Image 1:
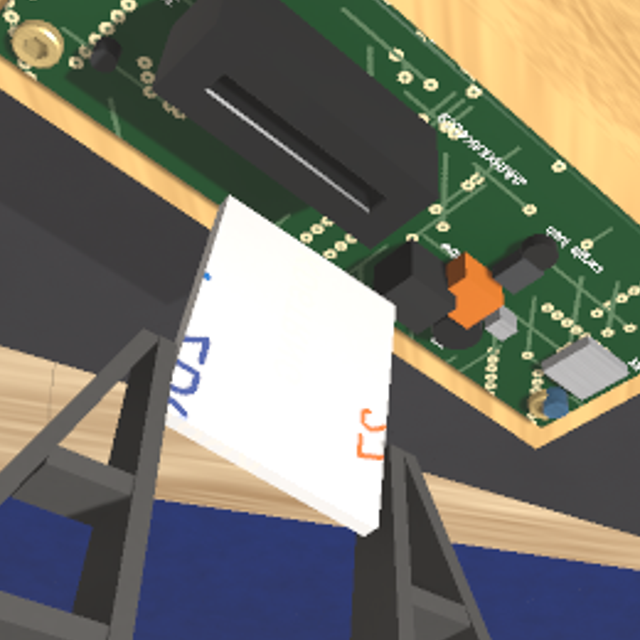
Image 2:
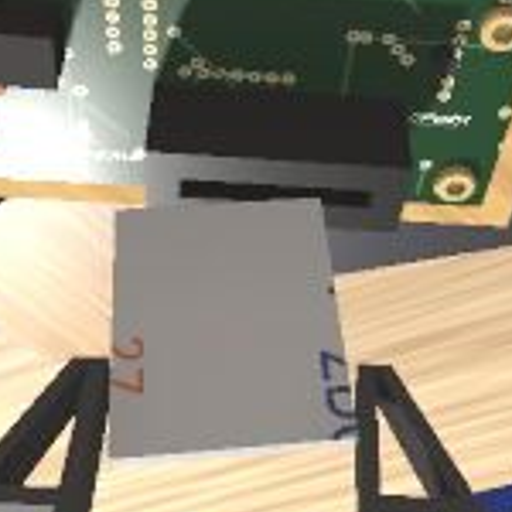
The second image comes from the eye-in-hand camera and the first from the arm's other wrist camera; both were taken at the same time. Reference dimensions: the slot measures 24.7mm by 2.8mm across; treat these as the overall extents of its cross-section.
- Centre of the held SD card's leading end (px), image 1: (310, 256)
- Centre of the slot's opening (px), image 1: (300, 146)
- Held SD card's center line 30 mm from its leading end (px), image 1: (271, 458)
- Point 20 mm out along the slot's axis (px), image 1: (284, 266)
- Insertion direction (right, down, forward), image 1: [0.03, -0.68, 0.74]
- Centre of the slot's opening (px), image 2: (276, 194)
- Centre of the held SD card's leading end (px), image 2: (219, 208)
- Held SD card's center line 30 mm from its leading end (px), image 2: (233, 434)
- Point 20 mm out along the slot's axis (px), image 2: (277, 316)
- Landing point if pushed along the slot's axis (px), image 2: (221, 158)
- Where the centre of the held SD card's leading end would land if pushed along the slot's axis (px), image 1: (315, 207)

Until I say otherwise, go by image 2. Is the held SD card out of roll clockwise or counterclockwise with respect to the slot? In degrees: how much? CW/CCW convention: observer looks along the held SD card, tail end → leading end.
Counterclockwise, 5 degrees

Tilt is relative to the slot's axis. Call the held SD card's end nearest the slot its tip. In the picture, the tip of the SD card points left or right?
left

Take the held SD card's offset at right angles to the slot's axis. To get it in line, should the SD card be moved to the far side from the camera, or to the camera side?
To the far side from the camera, 6.1 mm.

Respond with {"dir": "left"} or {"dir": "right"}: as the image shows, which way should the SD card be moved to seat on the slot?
{"dir": "right"}

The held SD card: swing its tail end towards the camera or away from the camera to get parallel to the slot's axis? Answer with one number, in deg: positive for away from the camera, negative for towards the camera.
-2

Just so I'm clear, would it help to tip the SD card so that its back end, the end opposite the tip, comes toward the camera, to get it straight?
Yes
